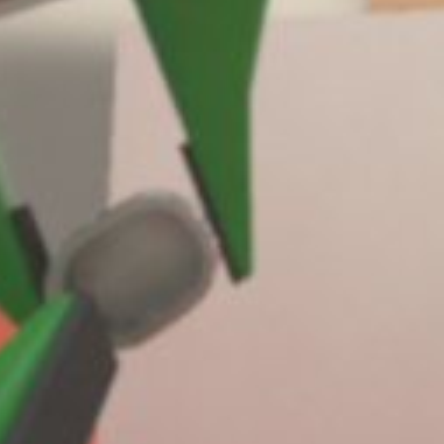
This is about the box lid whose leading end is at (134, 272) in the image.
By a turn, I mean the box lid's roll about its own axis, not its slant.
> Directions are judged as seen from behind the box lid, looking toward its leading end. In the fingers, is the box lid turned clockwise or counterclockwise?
clockwise
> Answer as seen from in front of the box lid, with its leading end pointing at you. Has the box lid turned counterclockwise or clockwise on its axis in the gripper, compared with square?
counterclockwise
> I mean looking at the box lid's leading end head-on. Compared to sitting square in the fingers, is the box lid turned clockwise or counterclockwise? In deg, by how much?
12° counterclockwise
